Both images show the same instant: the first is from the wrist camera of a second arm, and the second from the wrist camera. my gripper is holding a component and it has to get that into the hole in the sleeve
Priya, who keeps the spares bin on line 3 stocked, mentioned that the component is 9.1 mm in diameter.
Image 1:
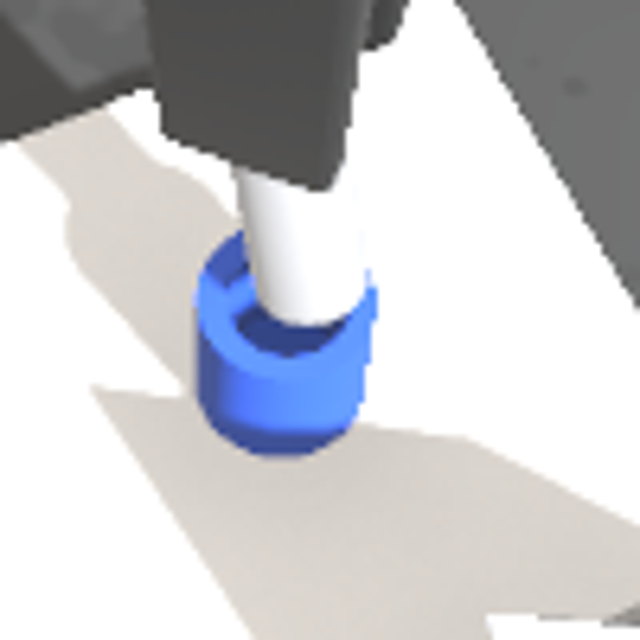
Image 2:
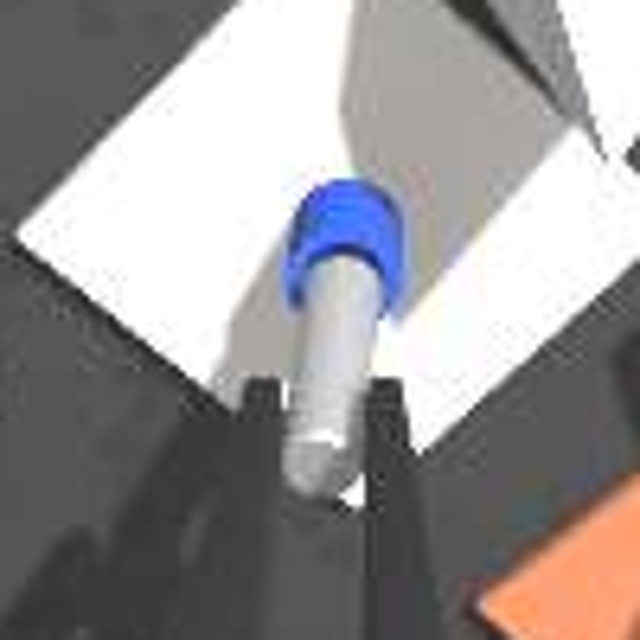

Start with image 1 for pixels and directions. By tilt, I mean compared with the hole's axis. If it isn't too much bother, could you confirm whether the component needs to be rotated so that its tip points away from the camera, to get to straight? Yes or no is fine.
Yes
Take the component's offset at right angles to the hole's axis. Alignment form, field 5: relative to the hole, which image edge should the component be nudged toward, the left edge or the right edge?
Left edge
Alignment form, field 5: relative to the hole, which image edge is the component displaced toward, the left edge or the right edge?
Right edge
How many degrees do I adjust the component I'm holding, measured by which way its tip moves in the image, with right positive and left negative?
-9°
